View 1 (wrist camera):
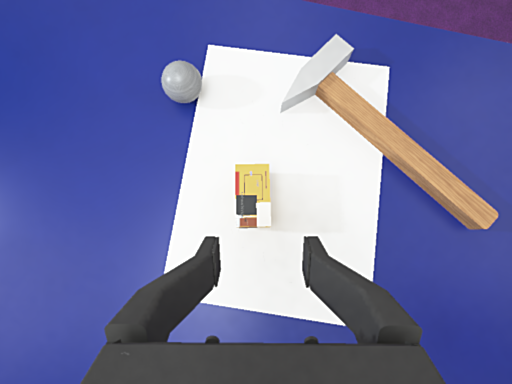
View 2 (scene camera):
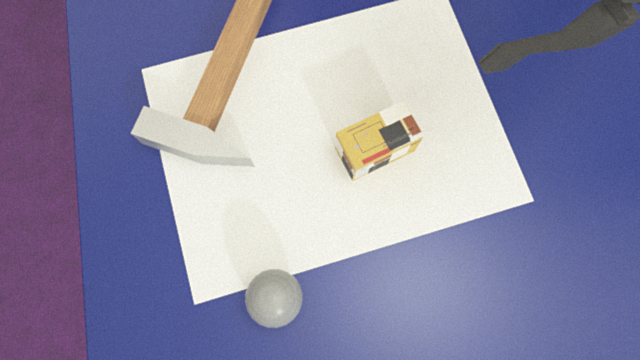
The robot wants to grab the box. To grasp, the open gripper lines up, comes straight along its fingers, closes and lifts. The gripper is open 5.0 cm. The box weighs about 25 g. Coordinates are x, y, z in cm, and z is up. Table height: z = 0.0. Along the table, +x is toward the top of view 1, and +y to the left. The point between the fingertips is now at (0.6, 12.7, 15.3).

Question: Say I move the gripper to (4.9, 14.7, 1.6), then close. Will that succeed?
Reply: No.

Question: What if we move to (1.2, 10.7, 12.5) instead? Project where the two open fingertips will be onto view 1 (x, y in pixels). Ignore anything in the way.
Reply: (254, 242) and (325, 242)

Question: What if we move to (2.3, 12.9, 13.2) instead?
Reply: (222, 226) and (294, 226)
